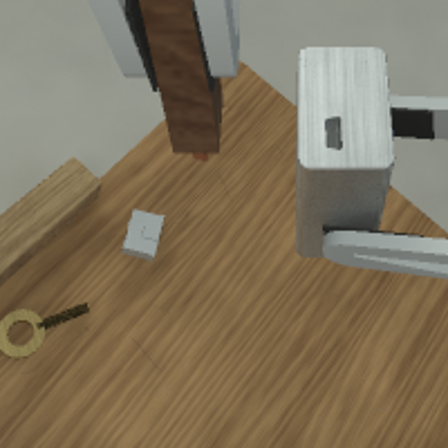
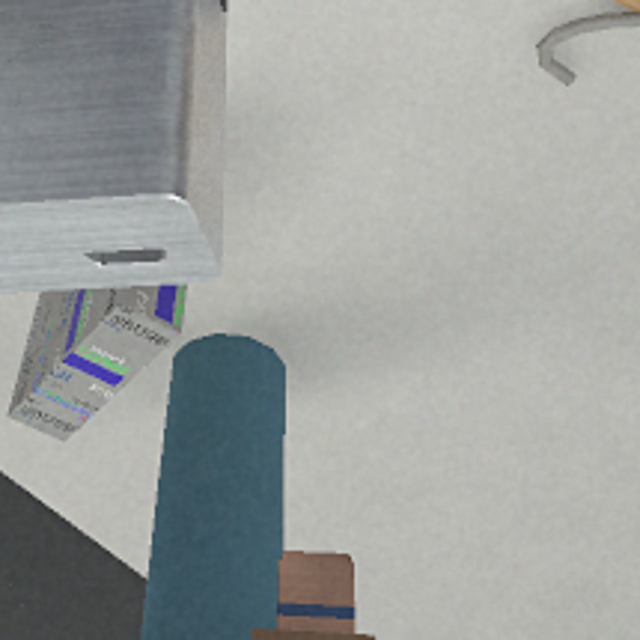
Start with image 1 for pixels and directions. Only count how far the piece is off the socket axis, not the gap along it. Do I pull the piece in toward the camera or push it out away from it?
Push it out away from the camera, 14.8 mm.
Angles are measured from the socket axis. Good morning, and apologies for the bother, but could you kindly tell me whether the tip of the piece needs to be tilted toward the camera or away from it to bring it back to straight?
Away
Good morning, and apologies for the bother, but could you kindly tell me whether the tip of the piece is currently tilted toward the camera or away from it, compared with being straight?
Toward
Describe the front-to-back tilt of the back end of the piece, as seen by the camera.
Leaning away from the camera
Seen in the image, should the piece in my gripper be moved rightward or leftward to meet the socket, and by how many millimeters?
Rightward, 27.5 mm
